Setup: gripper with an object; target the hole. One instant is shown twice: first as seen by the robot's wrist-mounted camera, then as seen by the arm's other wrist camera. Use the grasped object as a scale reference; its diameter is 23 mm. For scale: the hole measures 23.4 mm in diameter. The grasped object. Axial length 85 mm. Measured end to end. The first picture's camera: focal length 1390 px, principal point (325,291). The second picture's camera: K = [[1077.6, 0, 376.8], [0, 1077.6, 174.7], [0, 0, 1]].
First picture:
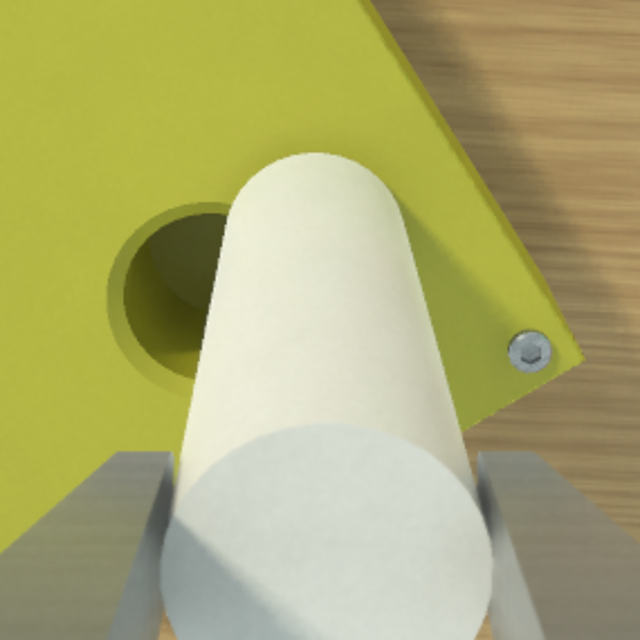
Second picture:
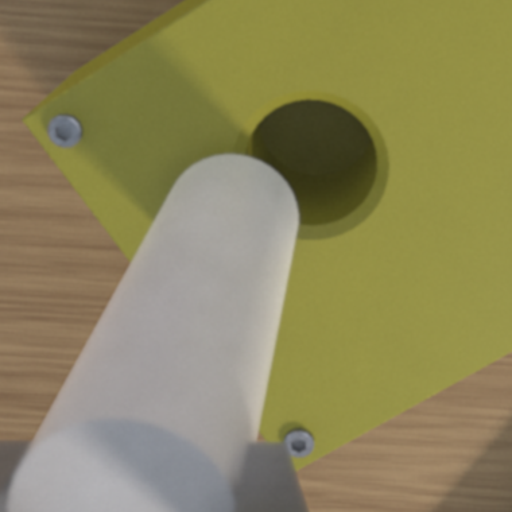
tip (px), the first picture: (315,241)
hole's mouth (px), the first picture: (210,303)
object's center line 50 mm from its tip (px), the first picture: (320,387)
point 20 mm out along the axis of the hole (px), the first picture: (197,357)
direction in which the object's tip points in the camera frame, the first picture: [-0.02, -0.31, 0.95]
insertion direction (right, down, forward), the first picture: [0.00, -0.31, 0.95]
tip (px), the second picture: (232,217)
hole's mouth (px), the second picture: (310,167)
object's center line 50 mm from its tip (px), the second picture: (183,352)
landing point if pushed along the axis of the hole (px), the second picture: (233,214)
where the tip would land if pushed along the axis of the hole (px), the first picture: (315,238)

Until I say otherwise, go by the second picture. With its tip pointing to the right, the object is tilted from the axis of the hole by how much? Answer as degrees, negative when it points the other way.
0.9

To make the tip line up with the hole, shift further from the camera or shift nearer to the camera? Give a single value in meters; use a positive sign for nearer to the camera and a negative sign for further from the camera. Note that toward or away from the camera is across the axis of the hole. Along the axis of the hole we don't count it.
0.0117

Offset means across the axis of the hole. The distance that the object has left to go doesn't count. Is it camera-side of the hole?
No.
